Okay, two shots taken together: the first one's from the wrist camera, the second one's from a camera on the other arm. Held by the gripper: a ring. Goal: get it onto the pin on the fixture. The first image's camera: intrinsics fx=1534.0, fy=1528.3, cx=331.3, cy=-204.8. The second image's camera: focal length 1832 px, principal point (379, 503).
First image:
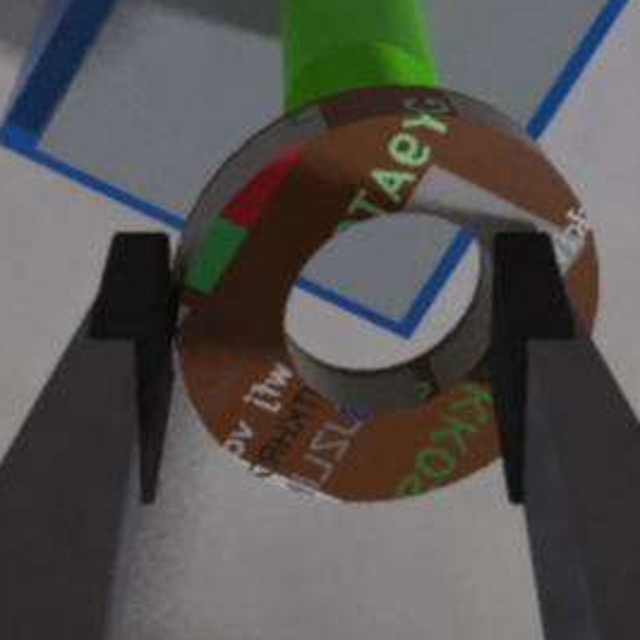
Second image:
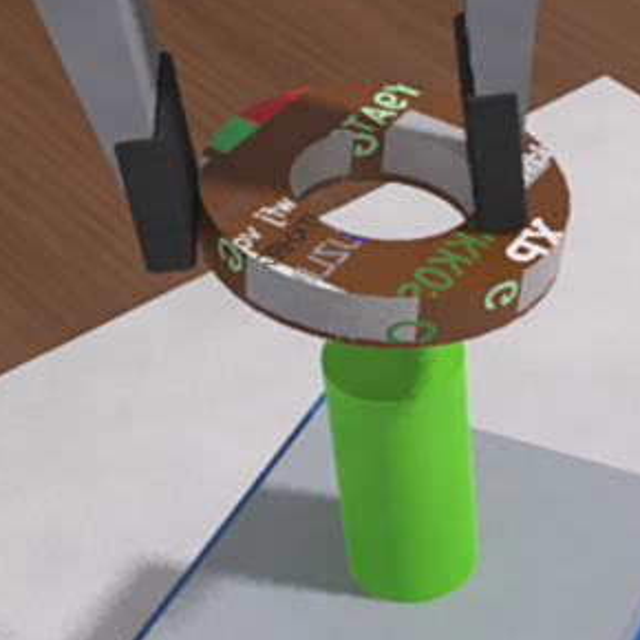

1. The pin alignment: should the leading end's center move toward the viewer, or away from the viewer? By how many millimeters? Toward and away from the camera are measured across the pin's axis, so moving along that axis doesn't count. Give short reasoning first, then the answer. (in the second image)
The second image: leading end at (380, 234), pin at (392, 353)
The first image: leading end at (377, 275), pin at (363, 115)
Let g be the gap along the axis, d the offset away from the second image's camera, and s the offset to the right in the second image
s ≈ 0.0 mm
In the second image it looks 13.0 mm out along the axis: 0.76 g + 0.65 d = 13.0
In the first image it looks 15.0 mm out along the axis: 0.44 g - 0.89 d + 0.09 s = 15.0
Solving: g = 22.2 mm, d = -5.9 mm
So: away, 5.9 mm
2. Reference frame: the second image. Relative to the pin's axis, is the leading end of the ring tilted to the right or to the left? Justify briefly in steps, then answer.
Leading end at (380, 234)
10 mm back along its center line: (388, 156)
If it were straight, that would be at (372, 157)
The difference has a component of 15.5 px to the right
At about 9.51 px/mm, that's 15.5 / 9.51 = 1.6 mm
Its tail end leans asin(1.6 / 10) = 9° that way, so its leading end points to the left
So: left
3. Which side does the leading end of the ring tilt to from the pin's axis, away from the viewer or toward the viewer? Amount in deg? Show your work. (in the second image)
If it were straight, the ring would be seen about 54° from end-on
It's seen about 54° from end-on
Its tail end leans 54 - 54 = 0°
So: 0°
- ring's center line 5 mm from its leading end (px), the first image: (389, 303)
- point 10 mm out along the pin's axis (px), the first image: (368, 159)
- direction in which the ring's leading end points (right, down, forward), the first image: [-0.20, -0.23, 0.95]
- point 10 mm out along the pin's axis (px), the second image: (385, 287)
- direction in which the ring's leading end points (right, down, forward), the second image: [-0.08, 0.72, 0.69]
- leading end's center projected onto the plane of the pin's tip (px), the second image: (395, 385)
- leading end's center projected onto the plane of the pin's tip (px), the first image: (363, 164)
